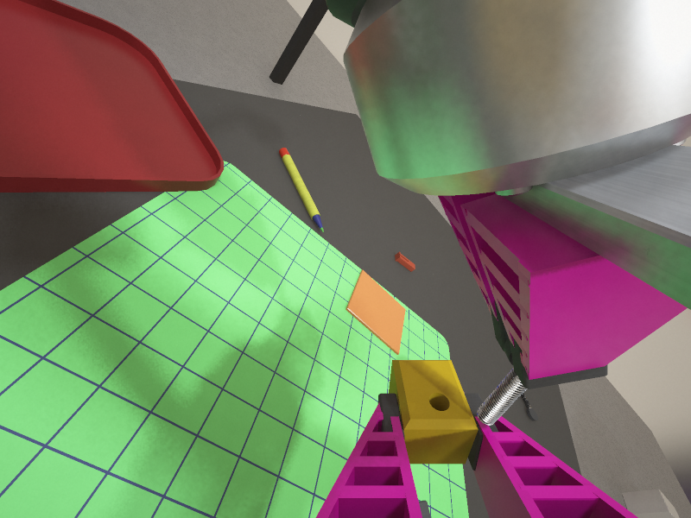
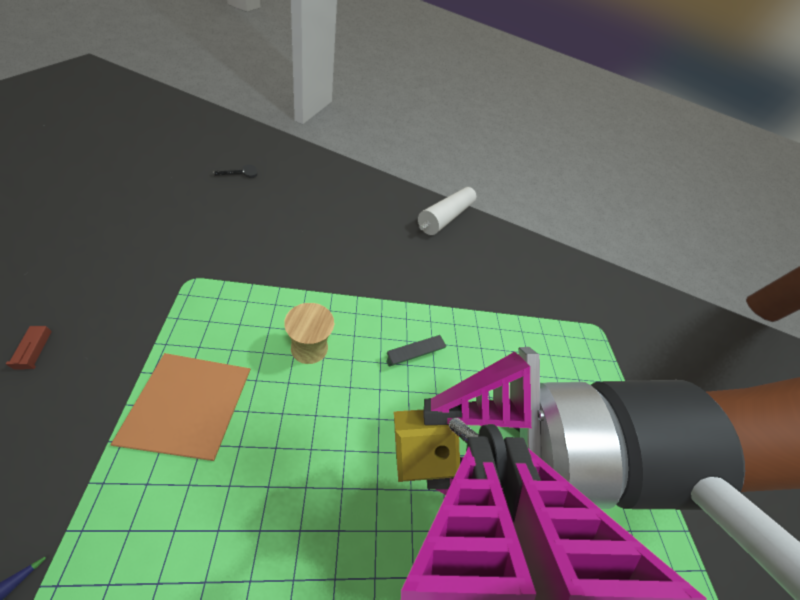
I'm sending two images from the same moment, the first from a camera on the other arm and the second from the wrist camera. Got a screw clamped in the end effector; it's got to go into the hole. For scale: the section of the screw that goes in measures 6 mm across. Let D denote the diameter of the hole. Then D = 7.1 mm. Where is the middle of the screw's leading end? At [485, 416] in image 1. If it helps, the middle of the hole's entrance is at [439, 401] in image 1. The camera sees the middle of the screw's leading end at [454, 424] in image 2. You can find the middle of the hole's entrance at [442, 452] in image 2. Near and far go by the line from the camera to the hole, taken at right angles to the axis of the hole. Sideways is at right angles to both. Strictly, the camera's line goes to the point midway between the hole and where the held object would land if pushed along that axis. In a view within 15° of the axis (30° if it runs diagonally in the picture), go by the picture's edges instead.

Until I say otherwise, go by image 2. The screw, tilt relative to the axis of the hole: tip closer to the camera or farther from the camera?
Farther

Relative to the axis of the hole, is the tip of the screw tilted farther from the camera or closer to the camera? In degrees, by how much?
5° farther

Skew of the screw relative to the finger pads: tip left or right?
Left

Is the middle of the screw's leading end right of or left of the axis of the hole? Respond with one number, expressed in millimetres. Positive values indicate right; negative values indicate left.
+10.3

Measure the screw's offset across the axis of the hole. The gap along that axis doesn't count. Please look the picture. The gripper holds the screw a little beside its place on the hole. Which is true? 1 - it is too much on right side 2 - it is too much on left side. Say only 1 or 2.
1

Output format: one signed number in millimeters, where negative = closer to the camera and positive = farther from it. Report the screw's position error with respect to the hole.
-10.7

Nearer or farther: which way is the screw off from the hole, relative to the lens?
Nearer

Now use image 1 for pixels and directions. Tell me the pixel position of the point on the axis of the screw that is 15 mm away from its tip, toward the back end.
[506, 393]

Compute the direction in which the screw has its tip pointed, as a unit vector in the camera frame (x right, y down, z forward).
[-0.14, 0.78, 0.60]

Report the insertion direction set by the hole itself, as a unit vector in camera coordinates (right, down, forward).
[0.00, 0.87, 0.50]

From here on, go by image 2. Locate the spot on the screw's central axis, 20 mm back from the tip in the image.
[472, 438]

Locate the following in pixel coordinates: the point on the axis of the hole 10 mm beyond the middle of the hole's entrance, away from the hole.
[446, 465]

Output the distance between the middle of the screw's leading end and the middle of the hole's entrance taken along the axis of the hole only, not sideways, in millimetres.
1.1

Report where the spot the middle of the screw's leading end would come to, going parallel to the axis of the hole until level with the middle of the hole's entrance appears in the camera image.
[454, 423]

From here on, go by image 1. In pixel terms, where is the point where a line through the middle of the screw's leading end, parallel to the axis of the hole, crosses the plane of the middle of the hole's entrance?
[484, 418]
